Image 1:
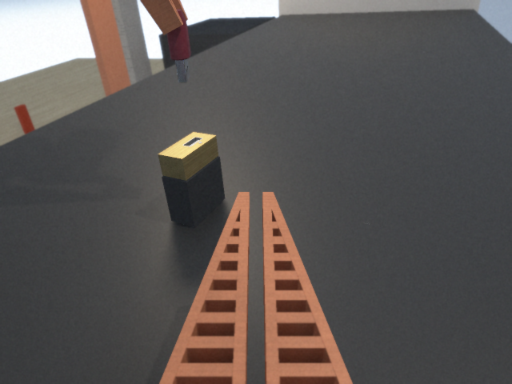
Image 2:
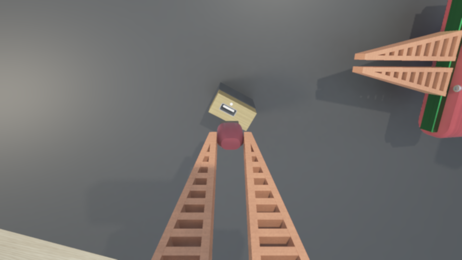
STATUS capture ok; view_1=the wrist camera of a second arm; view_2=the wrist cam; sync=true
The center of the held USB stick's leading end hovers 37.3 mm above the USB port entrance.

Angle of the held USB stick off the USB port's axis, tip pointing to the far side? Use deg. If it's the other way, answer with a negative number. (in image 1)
1.7
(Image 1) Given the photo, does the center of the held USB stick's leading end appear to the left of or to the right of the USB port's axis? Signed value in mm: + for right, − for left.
0.9
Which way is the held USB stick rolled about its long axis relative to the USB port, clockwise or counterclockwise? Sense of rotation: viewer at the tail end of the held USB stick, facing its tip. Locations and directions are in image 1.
Counterclockwise
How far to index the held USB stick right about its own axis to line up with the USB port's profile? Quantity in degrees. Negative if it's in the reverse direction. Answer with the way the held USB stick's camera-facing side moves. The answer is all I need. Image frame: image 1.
-28.3
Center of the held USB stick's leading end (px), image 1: (184, 79)
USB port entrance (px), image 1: (192, 141)
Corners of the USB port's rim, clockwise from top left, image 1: (182, 145), (195, 137), (202, 138), (190, 146)
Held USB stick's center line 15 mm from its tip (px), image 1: (180, 51)
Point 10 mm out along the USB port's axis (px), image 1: (190, 126)
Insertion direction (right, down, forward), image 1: [0.06, 0.85, 0.51]
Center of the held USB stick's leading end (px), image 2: (229, 123)
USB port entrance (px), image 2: (228, 109)
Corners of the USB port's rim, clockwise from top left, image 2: (222, 103), (236, 110), (233, 116), (219, 109)
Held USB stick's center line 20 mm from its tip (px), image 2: (230, 134)
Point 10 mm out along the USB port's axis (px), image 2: (228, 113)
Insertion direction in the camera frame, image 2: [0.00, -0.36, 0.93]
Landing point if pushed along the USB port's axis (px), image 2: (229, 108)
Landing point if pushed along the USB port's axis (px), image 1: (194, 142)
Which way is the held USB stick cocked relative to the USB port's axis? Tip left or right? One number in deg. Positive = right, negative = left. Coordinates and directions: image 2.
-1.4
